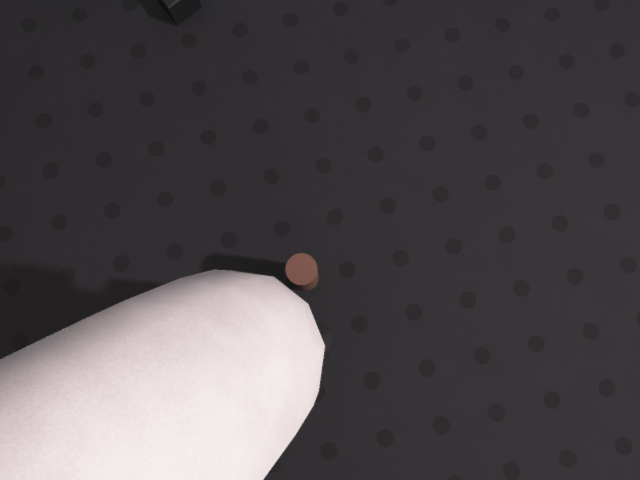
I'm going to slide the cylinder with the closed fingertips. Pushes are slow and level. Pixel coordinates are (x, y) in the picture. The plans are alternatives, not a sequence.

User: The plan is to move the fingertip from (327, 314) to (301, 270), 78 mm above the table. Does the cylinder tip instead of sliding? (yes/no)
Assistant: yes

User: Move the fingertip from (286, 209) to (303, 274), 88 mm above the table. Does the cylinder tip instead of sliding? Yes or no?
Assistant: Yes
